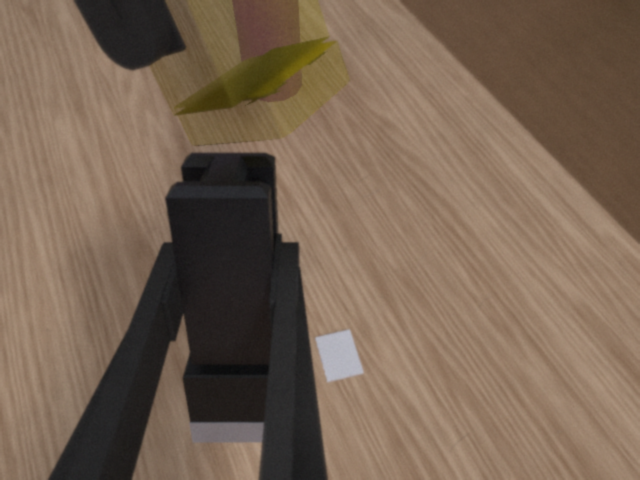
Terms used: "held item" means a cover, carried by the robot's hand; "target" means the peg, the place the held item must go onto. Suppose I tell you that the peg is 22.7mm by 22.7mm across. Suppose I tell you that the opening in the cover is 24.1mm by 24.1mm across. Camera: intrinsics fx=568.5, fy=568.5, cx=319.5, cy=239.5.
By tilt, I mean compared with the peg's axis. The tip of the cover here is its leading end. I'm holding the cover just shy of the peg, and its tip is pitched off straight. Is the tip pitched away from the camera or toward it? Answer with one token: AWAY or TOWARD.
TOWARD
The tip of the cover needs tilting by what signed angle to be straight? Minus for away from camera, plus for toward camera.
-3°
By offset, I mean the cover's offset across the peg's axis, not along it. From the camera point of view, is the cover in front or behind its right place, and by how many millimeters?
Behind, 3.5 mm
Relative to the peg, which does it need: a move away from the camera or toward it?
toward
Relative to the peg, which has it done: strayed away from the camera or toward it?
away
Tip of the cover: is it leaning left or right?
Right.
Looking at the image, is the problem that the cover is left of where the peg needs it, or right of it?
It's right of it.
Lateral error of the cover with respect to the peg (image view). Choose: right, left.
Right
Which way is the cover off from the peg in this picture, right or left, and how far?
Right, 12.0 mm
